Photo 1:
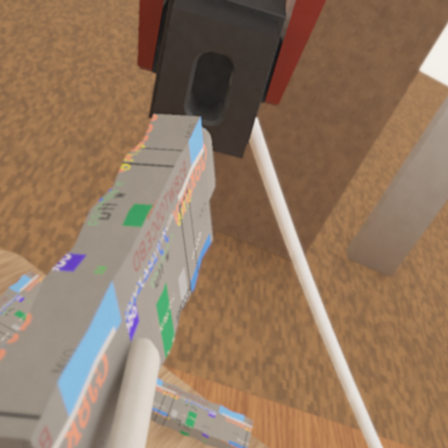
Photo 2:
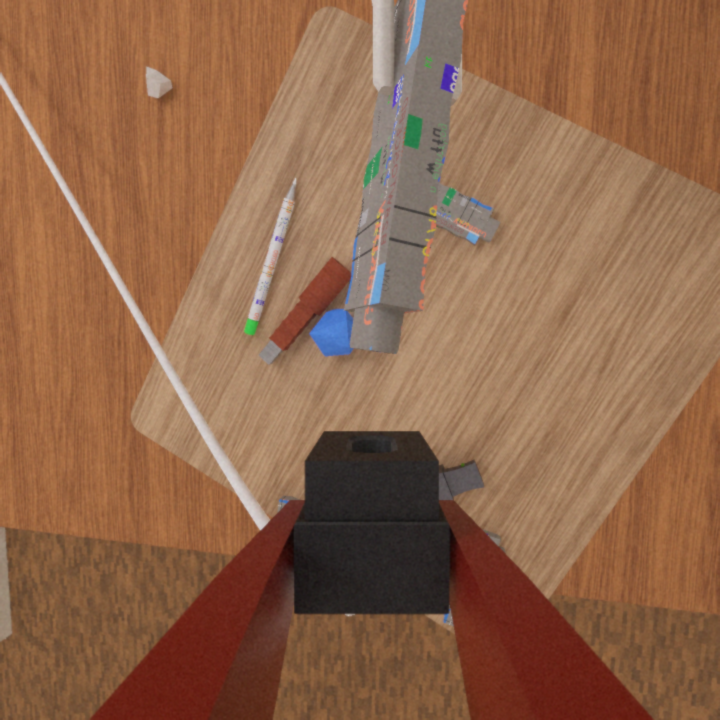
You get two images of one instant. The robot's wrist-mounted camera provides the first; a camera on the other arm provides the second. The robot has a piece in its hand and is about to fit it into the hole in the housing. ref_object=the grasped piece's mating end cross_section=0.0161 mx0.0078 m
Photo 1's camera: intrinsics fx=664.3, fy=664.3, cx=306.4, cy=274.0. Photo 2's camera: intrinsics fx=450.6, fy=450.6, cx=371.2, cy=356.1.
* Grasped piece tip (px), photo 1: [195, 159]
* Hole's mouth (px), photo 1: [210, 89]
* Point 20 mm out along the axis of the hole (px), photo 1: [202, 134]
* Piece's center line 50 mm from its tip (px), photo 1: [115, 321]
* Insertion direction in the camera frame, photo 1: [-0.03, -0.66, 0.75]
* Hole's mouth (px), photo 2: [371, 443]
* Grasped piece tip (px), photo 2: [372, 350]
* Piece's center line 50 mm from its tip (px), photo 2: [407, 122]
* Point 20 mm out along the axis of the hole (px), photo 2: [371, 344]
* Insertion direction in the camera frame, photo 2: [0.00, 1.00, 0.00]
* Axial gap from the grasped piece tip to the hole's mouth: 19 mm
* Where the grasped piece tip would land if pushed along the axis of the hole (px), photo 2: [372, 437]
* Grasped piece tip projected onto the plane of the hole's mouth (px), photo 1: [203, 115]
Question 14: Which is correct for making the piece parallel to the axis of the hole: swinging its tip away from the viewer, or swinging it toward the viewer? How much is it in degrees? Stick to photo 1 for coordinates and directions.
Toward, 1 degree
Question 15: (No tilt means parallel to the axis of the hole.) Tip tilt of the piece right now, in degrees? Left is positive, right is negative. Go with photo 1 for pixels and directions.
-9°
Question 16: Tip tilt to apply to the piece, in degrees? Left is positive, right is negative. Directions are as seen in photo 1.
+9°
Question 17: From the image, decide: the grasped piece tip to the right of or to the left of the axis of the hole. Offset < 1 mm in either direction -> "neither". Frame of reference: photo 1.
neither
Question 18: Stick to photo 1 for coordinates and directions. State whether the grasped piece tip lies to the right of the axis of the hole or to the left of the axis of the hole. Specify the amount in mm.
Left, 1 mm
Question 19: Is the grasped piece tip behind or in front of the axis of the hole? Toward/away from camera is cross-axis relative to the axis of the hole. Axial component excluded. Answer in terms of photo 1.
Behind
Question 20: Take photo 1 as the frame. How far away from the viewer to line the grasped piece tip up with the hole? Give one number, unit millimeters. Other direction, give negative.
-7
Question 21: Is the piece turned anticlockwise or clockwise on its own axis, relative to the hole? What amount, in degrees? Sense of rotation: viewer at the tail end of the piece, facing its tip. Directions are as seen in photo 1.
Anticlockwise, 17 degrees
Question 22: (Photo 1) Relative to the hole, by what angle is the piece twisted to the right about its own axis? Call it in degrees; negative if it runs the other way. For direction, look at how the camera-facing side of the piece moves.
-17
